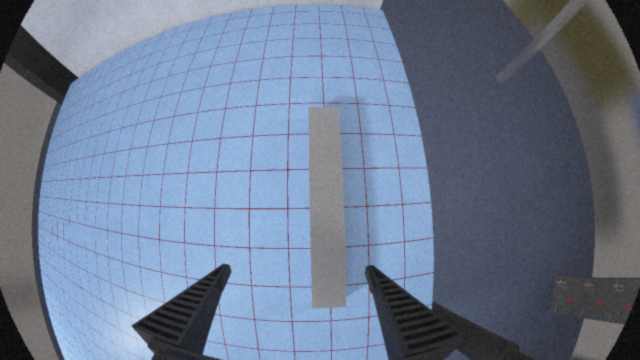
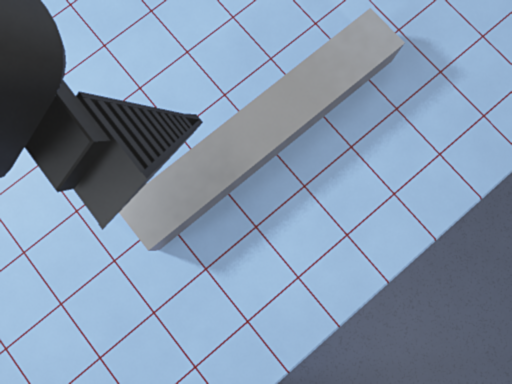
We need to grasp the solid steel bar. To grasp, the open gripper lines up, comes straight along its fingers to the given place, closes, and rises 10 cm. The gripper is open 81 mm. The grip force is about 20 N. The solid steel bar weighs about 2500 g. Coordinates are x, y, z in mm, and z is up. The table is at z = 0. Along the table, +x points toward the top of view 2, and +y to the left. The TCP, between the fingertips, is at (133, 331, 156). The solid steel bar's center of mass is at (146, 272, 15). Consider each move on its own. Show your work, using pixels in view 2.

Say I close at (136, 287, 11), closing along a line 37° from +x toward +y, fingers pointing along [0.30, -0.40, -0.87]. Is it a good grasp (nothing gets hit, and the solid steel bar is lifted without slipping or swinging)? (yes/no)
Open fingertips: (218, 105) and (277, 180)
Their height above the table: 11 mm
Way in: clear.
The fingers overlap it by 23 mm from their tips.
Width at the pads: 41 mm
Once gripped, the pads press on it head-on.
Weight: about 2500 g
Center of mass: (264, 128)
That's more twist than the pads can resist.
Answer: no

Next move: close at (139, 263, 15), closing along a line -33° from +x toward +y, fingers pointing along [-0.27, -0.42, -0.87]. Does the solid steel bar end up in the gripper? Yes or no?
Open fingertips: (248, 177) and (301, 97)
Their height above the table: 15 mm
Way in: a finger hits the solid steel bar at (292, 81).
Answer: No
